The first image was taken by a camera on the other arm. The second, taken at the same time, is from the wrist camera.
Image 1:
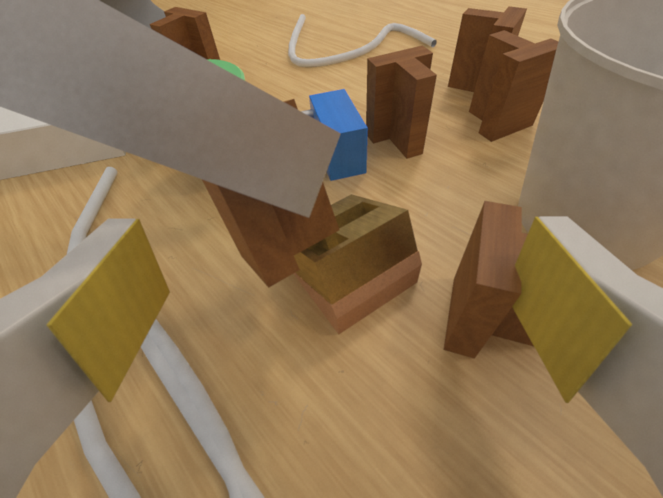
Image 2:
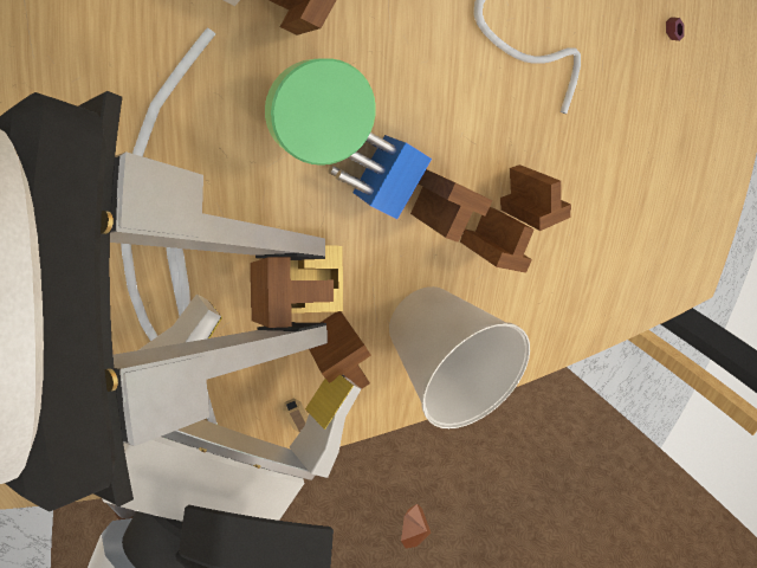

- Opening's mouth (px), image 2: (311, 278)
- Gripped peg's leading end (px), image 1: (294, 247)
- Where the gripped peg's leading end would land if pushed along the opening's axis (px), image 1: (296, 253)
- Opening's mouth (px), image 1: (336, 222)
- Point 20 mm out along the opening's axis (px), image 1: (317, 168)
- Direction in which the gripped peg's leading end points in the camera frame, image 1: [0.31, 0.84, 0.44]
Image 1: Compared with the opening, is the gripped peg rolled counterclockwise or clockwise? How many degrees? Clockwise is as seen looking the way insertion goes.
Counterclockwise, 0.5°
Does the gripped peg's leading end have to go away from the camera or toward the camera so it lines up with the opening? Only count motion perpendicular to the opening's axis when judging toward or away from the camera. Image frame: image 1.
Away
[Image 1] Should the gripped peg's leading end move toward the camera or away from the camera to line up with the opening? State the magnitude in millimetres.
Away, 11.8 mm
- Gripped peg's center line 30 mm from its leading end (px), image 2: (295, 291)
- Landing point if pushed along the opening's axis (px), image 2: (277, 291)
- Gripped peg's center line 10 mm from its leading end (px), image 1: (282, 219)
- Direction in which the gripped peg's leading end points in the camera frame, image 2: [-0.46, 0.01, 0.89]
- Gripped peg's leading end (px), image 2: (278, 291)
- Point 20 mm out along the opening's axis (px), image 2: (325, 277)
